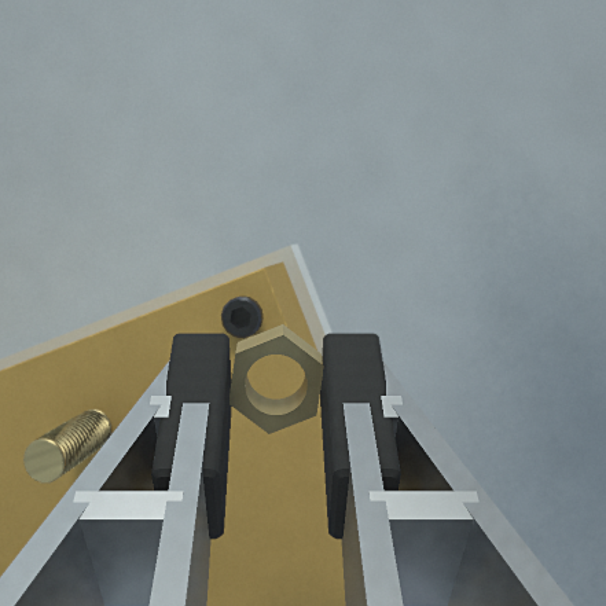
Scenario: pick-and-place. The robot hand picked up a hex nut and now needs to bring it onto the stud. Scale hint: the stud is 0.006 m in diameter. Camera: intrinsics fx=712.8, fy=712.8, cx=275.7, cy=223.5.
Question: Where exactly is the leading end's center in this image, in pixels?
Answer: (276, 370)
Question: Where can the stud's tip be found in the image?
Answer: (43, 461)
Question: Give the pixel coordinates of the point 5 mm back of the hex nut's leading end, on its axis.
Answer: (276, 384)
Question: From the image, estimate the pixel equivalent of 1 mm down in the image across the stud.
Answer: 7.7
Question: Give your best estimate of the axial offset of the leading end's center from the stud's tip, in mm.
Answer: 5.0 mm
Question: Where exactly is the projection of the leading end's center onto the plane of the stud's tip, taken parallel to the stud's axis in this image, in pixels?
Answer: (283, 362)
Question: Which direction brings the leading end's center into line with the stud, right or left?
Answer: Left
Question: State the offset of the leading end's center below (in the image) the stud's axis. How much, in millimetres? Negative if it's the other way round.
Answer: -13.9
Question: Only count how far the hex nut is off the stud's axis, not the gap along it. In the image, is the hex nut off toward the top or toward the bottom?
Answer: Top
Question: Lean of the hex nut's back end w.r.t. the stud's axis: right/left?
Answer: Right
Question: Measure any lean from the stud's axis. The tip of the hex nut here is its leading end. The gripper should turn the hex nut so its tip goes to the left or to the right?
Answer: So the tip goes to the right.
